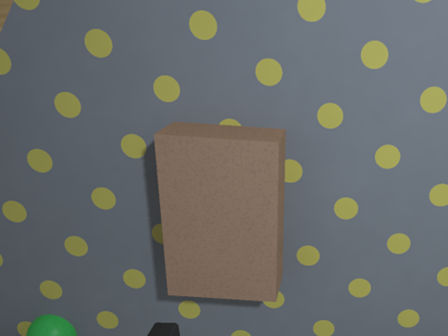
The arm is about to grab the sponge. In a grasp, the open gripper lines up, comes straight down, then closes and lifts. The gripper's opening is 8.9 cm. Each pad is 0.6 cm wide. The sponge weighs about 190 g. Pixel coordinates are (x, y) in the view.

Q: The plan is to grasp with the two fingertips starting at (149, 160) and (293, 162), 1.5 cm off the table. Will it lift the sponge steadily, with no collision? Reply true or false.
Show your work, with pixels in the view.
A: Way in: clear.
The fingers overlap it by 1.5 cm from their tips.
Width at the pads: 7.0 cm
Once gripped, the pads press on it head-on.
Weight: about 190 g
Center of mass: (225, 213), 3.5 cm horizontally from the middle of where it's gripped
The pads can hold that.
Answer: true
